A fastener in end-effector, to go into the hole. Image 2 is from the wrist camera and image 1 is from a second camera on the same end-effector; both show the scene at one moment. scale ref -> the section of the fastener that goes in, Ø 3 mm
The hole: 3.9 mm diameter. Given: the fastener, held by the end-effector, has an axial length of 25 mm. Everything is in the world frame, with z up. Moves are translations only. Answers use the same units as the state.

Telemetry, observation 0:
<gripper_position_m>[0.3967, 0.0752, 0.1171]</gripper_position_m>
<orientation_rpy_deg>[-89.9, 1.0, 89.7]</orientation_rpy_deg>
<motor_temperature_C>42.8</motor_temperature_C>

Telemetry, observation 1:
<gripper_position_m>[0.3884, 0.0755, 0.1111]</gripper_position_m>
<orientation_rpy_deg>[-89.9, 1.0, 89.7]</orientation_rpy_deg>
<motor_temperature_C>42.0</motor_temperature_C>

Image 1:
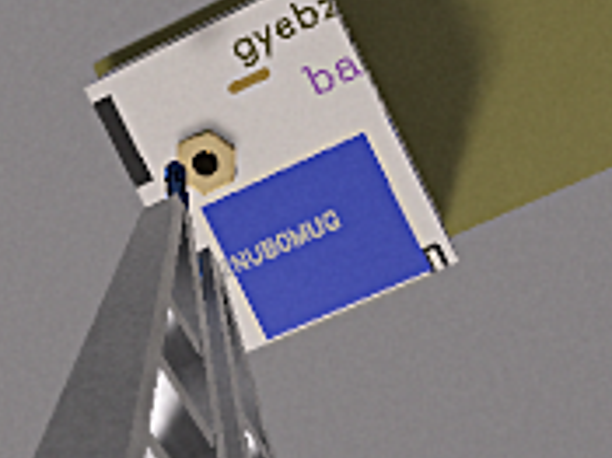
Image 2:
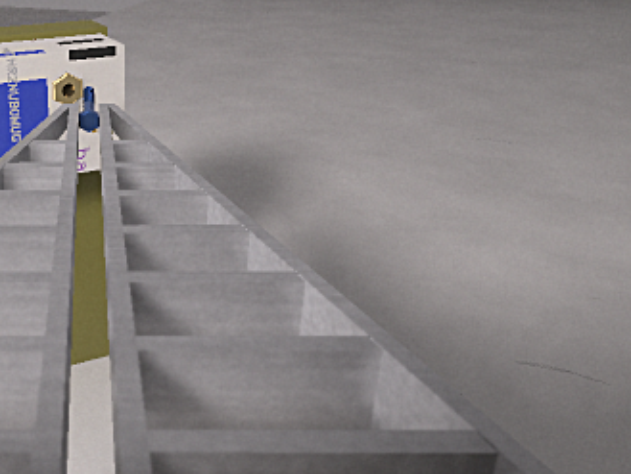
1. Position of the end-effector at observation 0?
[0.3967, 0.0752, 0.1171]
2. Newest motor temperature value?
42.0 C
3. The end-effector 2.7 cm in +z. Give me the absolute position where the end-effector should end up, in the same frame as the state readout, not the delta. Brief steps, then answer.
Now at [0.3884, 0.0755, 0.1111]
Move by [0.0000, 0.0000, 0.0270]
x: 0.3884 + 0.0000 = 0.3884
y: 0.0755 + 0.0000 = 0.0755
z: 0.1111 + 0.0270 = 0.1381
=> [0.3884, 0.0755, 0.1381]
